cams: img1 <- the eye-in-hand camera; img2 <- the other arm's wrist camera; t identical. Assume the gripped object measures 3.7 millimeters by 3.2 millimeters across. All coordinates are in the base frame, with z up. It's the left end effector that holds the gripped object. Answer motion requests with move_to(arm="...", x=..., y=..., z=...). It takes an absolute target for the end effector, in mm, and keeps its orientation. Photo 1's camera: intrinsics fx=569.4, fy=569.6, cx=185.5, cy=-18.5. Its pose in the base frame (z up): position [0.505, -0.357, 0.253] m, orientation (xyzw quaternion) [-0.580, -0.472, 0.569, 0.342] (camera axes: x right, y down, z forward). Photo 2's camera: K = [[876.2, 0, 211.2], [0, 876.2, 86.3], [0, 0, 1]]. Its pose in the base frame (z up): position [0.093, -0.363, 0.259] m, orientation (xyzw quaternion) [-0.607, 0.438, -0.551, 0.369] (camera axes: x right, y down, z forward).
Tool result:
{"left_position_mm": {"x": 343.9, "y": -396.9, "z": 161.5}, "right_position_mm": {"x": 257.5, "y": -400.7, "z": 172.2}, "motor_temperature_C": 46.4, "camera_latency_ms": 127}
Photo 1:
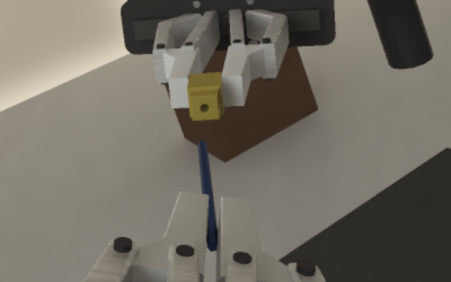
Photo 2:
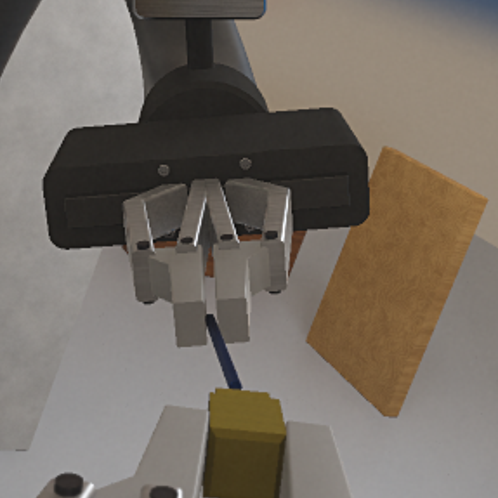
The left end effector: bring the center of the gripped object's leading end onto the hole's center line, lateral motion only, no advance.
move_to(arm="left", x=344.1, y=-395.6, z=165.3)
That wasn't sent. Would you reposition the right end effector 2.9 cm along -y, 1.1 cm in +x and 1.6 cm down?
move_to(arm="right", x=268.5, y=-429.7, z=156.2)
